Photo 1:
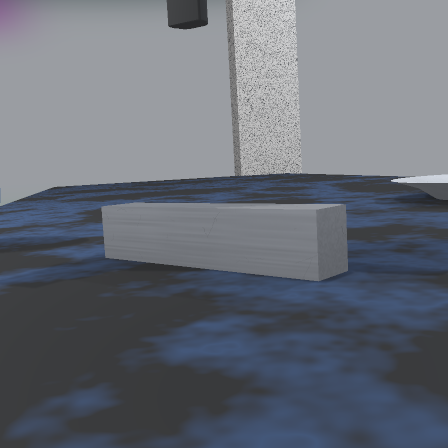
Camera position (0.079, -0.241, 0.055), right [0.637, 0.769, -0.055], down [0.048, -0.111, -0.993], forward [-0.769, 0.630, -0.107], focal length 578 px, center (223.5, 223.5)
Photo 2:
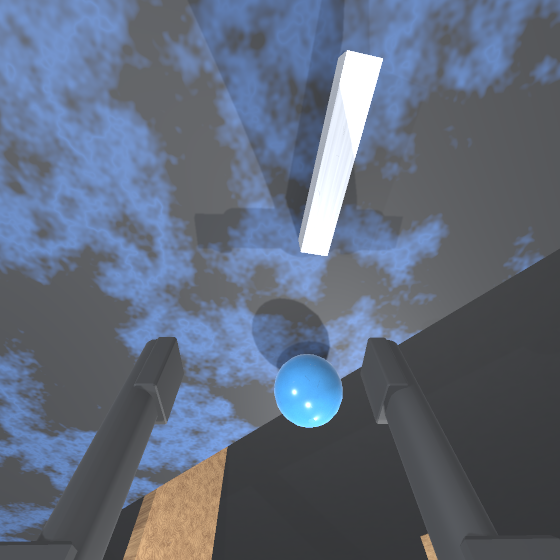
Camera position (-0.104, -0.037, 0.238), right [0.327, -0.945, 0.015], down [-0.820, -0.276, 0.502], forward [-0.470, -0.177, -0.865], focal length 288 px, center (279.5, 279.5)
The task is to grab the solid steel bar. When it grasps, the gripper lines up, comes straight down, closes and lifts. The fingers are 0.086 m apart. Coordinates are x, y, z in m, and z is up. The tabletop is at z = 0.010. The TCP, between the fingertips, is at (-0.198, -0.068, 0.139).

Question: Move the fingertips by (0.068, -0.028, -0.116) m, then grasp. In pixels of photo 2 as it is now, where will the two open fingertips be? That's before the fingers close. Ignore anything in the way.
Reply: (281, 182) and (399, 183)

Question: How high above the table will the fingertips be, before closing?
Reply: 0.014 m

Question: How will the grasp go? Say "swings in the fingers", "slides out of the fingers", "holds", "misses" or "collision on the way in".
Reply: holds

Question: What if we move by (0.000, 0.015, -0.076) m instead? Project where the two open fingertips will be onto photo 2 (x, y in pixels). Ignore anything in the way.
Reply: (190, 270) and (315, 271)

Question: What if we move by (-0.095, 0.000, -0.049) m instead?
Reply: (178, 396) and (289, 396)

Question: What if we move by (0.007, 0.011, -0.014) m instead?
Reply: (168, 319) and (342, 320)

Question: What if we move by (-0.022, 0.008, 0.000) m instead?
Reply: (156, 382) and (328, 382)

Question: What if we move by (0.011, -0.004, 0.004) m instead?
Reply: (190, 347) and (384, 348)

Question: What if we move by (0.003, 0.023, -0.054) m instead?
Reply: (168, 280) and (309, 281)

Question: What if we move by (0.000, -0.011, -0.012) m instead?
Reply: (209, 344) and (376, 344)

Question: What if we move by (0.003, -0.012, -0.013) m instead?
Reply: (212, 337) and (380, 338)
